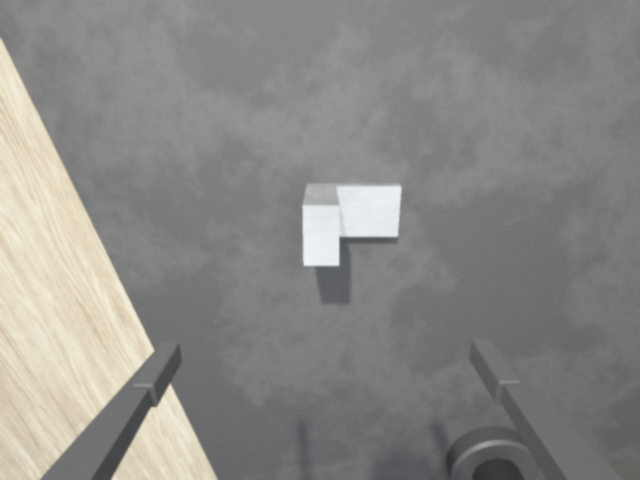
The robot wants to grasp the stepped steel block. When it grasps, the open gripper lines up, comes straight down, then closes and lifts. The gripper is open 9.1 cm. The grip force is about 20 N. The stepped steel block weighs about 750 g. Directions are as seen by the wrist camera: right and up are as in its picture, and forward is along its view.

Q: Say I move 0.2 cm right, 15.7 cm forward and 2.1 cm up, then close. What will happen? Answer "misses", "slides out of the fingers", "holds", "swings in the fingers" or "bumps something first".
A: misses

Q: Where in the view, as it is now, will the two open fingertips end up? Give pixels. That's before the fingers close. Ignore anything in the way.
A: [263, 259] and [387, 257]

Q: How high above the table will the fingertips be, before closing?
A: 4.6 cm

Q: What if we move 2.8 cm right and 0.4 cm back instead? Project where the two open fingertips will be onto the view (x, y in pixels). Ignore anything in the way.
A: [268, 355] and [567, 352]

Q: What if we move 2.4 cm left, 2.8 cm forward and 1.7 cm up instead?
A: [148, 287] and [380, 285]

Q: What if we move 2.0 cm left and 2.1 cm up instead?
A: [118, 284] and [406, 281]

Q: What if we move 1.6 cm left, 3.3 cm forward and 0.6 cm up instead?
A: [172, 312] and [397, 310]
